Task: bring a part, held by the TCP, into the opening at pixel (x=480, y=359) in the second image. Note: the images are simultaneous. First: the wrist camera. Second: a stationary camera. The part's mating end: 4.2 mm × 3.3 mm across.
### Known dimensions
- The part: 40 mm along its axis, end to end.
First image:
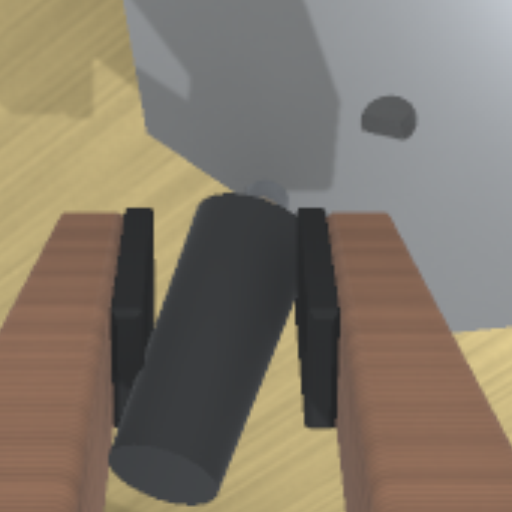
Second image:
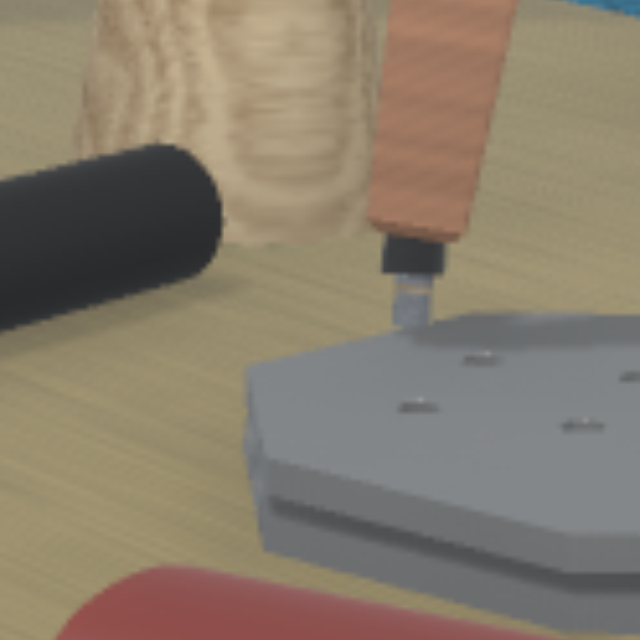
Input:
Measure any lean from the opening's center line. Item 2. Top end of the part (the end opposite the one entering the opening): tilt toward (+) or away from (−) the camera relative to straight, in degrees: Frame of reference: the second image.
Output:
-11°

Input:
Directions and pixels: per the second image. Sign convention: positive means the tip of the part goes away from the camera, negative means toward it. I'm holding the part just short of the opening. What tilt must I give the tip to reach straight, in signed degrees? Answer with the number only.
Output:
11

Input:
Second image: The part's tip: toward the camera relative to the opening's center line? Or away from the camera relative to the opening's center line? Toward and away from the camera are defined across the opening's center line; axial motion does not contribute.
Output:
away

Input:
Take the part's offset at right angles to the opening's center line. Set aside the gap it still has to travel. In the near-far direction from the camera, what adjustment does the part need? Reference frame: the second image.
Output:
Move it nearer the camera.

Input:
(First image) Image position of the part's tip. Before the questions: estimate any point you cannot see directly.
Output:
[266, 200]

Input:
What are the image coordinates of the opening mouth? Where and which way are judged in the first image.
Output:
[388, 121]

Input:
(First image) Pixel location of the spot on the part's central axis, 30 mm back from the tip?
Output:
[194, 391]

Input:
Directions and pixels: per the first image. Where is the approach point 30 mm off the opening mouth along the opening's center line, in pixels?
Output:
[426, 322]

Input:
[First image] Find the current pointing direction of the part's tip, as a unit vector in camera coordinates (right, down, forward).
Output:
[0.20, -0.49, 0.85]

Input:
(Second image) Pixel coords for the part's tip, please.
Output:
[407, 327]

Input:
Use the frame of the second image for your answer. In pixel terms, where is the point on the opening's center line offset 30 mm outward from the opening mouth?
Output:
[492, 53]

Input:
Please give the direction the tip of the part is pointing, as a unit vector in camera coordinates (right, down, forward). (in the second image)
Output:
[-0.09, 0.99, 0.05]

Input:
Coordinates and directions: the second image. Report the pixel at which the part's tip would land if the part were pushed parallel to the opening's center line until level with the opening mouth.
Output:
[407, 332]

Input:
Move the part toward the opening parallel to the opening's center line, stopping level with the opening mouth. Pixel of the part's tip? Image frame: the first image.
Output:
[266, 196]
